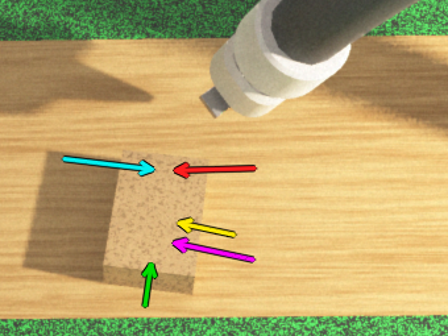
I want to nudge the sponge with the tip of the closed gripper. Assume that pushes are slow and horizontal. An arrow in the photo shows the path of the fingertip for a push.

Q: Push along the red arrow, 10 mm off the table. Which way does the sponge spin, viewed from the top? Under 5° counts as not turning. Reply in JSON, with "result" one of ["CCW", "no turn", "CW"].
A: {"result": "CCW"}
